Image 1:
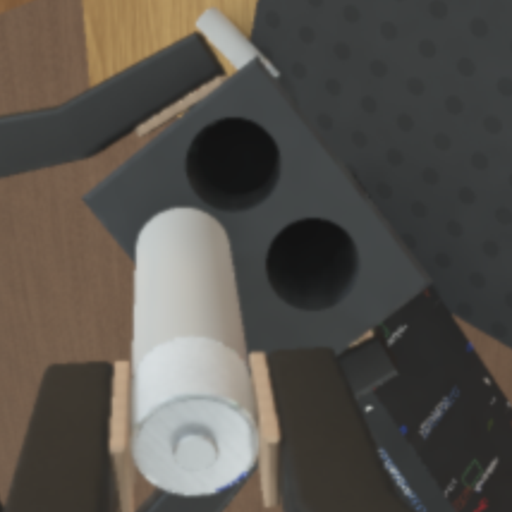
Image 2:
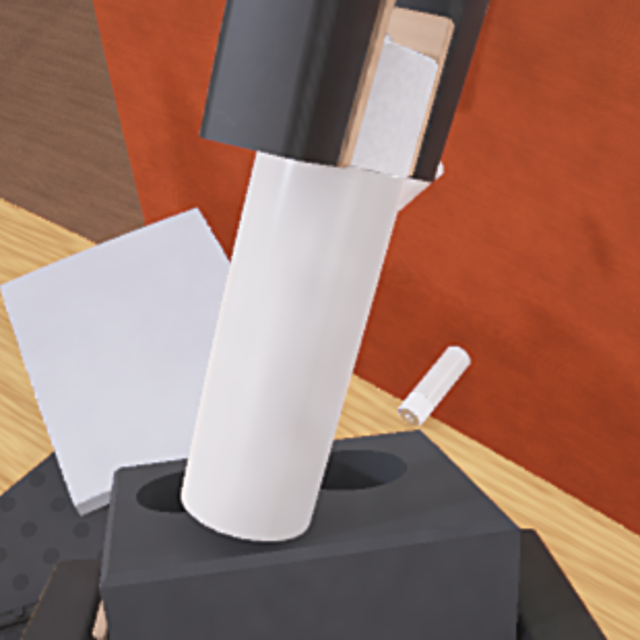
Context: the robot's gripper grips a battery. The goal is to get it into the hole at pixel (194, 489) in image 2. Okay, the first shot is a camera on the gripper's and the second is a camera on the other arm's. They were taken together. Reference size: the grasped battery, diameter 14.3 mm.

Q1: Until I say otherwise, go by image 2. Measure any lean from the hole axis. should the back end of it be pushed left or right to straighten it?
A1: left
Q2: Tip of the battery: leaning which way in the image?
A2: Left
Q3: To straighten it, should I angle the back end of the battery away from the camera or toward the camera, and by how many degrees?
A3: Away from the camera, 6 degrees
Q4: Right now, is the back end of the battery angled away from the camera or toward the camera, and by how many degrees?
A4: Toward the camera, 6 degrees
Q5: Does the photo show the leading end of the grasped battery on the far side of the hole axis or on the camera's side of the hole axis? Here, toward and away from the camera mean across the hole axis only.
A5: Camera's side
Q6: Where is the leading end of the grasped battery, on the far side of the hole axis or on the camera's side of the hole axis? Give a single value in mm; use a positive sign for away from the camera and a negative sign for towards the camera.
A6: -14
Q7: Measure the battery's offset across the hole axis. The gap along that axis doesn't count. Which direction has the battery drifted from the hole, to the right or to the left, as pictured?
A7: It has drifted to the right.
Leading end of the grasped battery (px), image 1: x=182, y=249
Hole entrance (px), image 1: x=233, y=164
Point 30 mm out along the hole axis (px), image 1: x=227, y=177
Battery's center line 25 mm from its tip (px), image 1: x=188, y=332
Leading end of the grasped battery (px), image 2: x=245, y=509
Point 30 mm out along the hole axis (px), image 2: x=165, y=248
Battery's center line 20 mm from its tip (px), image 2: x=288, y=335
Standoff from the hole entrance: 2 mm
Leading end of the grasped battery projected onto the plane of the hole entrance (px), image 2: x=247, y=527
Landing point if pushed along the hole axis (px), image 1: x=184, y=247
